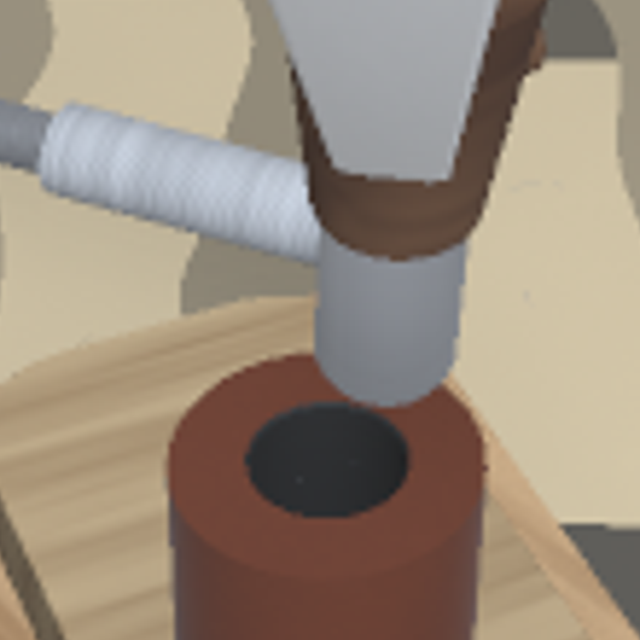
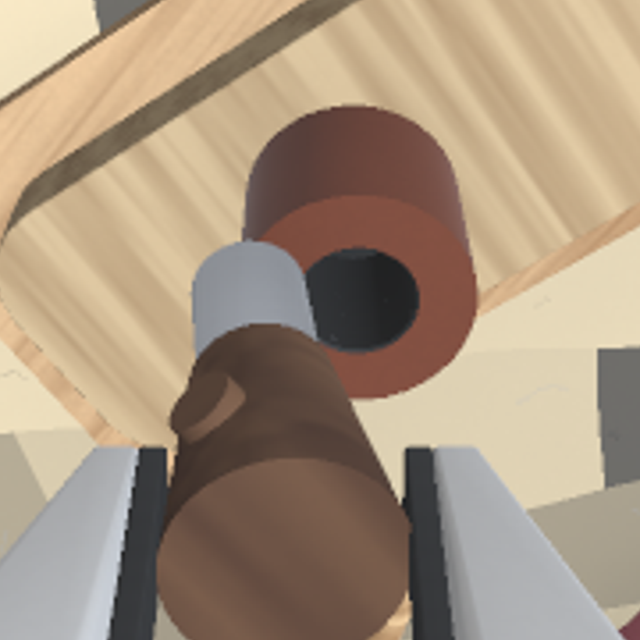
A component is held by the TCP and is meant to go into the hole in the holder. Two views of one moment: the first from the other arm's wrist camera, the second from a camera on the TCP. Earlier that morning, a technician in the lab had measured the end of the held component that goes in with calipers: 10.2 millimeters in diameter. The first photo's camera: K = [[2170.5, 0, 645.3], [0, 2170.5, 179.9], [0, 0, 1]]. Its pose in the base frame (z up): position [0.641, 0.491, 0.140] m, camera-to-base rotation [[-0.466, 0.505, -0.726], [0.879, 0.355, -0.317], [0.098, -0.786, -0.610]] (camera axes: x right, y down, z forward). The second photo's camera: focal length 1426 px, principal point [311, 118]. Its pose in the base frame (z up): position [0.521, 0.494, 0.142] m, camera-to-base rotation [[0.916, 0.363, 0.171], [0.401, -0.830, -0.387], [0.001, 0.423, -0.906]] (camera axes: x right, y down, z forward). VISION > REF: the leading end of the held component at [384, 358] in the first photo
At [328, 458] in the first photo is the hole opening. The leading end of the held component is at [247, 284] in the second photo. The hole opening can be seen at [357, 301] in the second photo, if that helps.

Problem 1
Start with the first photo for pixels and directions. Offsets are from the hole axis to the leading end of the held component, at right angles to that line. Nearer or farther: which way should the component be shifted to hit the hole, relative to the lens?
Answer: Nearer
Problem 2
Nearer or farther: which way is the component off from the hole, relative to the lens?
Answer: Farther
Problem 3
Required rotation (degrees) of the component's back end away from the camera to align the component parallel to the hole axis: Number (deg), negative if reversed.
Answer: 7
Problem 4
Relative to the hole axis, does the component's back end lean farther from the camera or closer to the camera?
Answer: Closer
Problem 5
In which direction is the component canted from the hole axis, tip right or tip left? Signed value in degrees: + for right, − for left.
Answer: -2
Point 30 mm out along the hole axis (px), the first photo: [332, 105]
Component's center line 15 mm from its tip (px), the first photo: [396, 213]
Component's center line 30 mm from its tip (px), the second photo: [276, 494]
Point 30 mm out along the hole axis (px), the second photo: [370, 529]
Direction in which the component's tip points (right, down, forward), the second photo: [-0.11, -0.38, 0.92]
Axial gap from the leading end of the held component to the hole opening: 1 mm
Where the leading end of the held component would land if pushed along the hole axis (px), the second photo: [247, 280]
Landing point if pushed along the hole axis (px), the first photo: [384, 365]
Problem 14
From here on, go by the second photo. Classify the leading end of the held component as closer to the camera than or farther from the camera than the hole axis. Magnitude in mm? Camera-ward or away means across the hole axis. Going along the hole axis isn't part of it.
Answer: Closer, 2 mm
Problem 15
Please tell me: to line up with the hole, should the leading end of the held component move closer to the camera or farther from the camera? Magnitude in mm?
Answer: Farther, 2 mm
